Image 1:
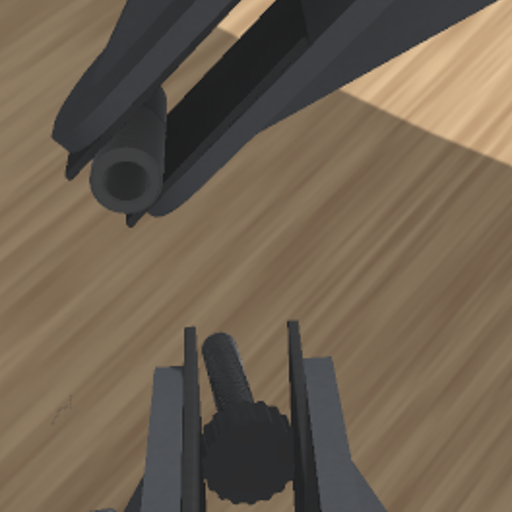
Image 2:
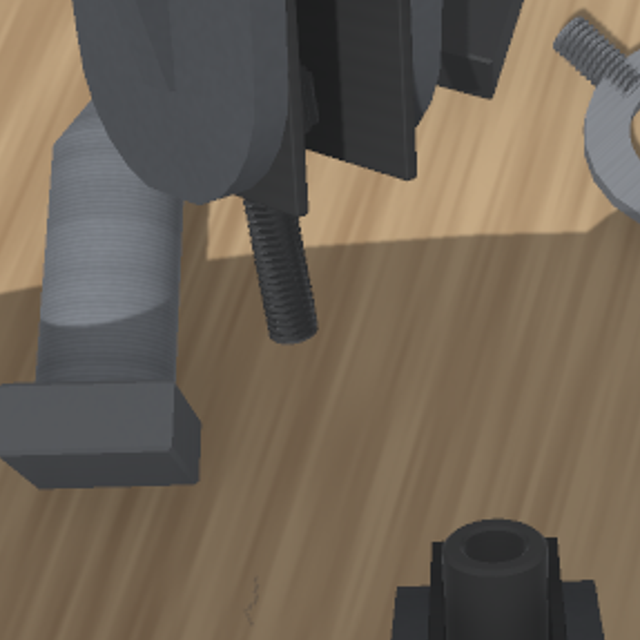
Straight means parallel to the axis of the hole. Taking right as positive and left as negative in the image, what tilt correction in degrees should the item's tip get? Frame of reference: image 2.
-6°
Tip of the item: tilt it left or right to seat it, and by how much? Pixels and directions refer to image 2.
Left by 6°
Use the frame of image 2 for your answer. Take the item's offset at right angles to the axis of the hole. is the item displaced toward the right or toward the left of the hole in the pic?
toward the left
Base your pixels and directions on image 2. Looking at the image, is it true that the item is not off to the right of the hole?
Yes
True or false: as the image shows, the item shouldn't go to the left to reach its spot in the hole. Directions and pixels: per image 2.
True
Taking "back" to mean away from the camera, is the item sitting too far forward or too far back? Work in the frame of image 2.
too far back
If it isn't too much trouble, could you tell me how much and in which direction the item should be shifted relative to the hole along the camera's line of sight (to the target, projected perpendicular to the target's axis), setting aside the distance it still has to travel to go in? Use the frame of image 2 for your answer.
2 mm toward the camera
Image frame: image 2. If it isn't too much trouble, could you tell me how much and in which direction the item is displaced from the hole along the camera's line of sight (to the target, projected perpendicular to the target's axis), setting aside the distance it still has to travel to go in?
2 mm away from the camera
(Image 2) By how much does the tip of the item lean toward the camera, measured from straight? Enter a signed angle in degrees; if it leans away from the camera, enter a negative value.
-6°
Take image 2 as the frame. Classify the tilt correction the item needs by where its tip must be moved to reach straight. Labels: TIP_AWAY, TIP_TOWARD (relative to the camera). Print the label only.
TIP_TOWARD
